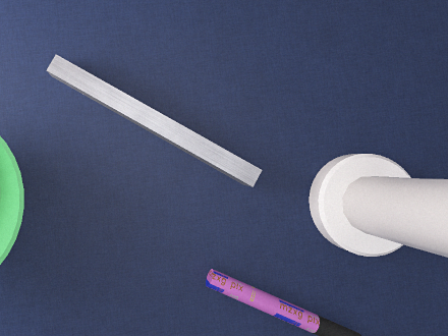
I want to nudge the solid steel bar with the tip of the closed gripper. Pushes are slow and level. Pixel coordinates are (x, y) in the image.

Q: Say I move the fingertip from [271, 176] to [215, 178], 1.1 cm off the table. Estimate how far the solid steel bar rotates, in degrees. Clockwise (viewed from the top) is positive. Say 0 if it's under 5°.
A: 9
